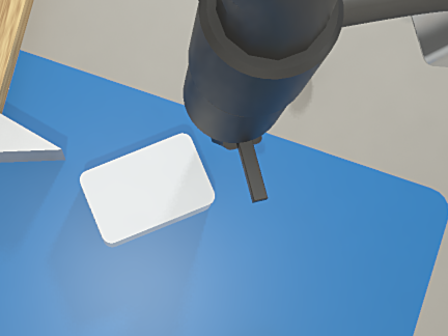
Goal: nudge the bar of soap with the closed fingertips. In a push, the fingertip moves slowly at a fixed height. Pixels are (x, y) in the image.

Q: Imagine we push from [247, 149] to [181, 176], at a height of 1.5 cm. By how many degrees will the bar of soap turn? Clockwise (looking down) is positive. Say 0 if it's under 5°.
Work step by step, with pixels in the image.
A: In the image, it goes mostly left.
The center of mass is at [146, 191].
The push's line passes through the center of mass.
Pushing left, through the center of mass, slides it with almost no turn.
Answer: 0
